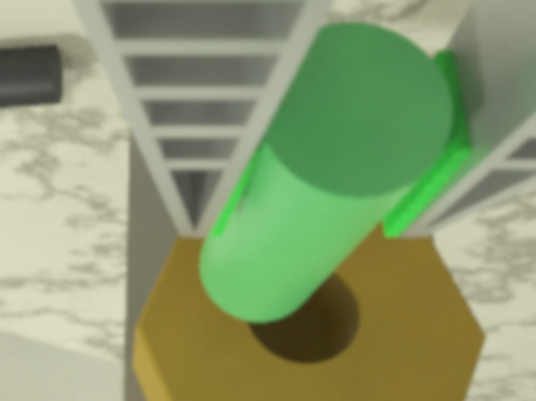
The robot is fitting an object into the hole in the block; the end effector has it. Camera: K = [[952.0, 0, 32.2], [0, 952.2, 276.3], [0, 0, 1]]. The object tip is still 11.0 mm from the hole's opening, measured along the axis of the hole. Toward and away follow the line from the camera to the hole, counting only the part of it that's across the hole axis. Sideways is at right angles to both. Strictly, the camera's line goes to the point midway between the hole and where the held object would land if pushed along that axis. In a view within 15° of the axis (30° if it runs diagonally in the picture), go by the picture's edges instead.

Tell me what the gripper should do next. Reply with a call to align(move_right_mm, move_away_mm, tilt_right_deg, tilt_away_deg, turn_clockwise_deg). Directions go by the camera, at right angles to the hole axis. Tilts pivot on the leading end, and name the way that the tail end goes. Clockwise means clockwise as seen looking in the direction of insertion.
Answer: align(11.4, 0.0, -4, 8, 0)

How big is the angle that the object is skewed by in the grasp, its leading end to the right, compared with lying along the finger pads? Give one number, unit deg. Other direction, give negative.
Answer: 5

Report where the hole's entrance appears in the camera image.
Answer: [302, 309]

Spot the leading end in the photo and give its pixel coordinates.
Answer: [257, 265]

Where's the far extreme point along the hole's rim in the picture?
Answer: [323, 261]

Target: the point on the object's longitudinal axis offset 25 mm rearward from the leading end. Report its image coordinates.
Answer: [279, 229]

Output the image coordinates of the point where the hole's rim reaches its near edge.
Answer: [280, 358]

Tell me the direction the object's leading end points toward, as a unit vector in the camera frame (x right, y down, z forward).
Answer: [0.08, 0.23, 0.97]

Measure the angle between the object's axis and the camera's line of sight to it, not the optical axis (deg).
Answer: 16°

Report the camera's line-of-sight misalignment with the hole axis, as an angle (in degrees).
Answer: 23°

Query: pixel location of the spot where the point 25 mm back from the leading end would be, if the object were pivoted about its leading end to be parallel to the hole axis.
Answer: [278, 209]

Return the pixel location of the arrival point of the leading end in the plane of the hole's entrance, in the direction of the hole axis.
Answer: [249, 286]

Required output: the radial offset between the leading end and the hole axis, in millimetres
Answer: 11.4 mm
